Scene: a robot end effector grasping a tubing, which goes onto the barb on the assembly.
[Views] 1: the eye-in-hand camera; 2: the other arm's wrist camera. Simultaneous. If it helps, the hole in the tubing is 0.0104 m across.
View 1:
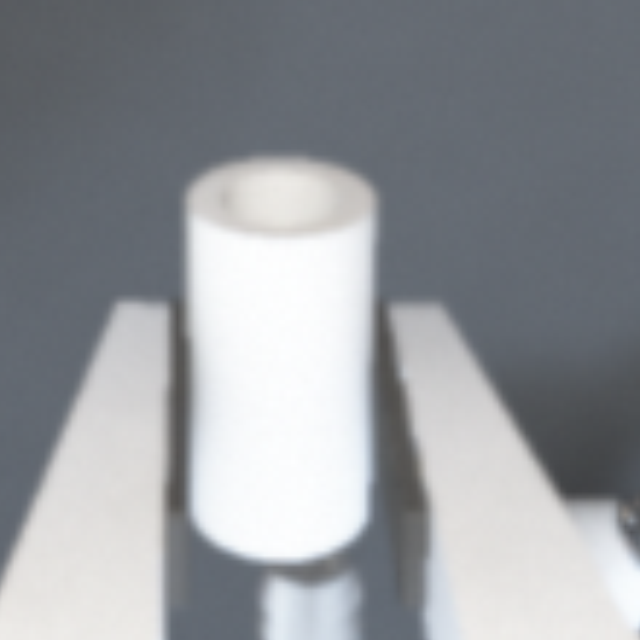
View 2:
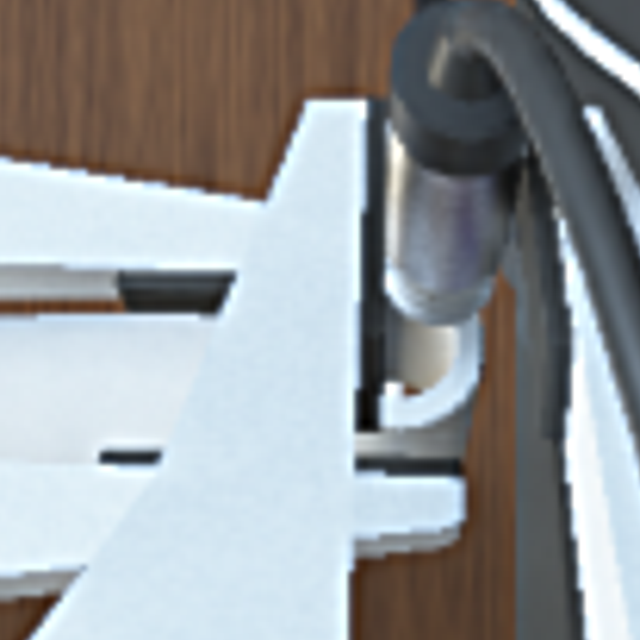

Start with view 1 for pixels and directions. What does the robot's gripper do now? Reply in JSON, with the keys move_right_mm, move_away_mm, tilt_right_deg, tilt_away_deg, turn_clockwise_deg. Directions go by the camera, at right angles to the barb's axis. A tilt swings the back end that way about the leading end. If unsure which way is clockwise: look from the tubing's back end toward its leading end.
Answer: {"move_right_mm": 2.7, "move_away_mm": 3.2, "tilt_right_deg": 0, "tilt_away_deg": 0, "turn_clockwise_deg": 0}
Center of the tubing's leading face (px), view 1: (279, 507)
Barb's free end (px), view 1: (308, 561)
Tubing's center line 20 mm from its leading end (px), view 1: (280, 313)
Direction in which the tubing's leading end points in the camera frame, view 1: [0.02, 0.93, 0.37]
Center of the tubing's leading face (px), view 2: (402, 342)
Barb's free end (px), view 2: (438, 285)
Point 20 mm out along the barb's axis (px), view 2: (430, 351)
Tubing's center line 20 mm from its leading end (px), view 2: (397, 402)
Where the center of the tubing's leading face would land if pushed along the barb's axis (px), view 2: (405, 314)
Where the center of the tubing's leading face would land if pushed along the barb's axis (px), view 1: (279, 581)
